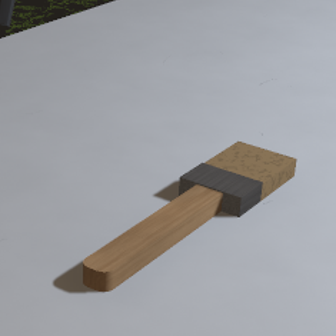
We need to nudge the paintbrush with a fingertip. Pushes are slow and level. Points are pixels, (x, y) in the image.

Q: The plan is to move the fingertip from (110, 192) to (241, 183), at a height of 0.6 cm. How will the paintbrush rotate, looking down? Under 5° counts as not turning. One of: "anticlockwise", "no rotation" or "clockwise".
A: clockwise

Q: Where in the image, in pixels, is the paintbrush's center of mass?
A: (205, 200)

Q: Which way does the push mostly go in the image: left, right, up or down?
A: right
